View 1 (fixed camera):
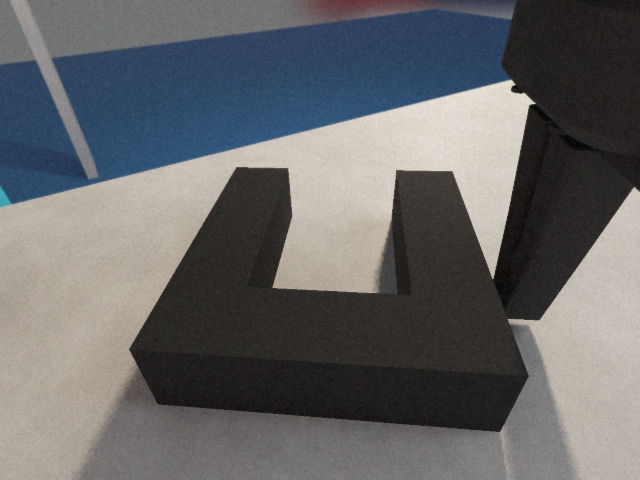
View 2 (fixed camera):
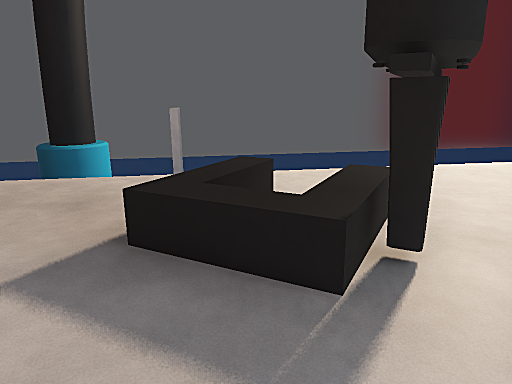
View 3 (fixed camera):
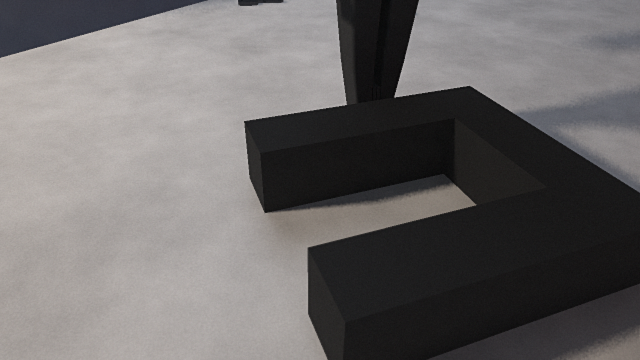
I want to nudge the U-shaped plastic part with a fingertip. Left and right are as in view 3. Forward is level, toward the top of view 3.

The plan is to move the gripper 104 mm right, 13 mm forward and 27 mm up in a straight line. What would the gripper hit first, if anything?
The U-shaped plastic part
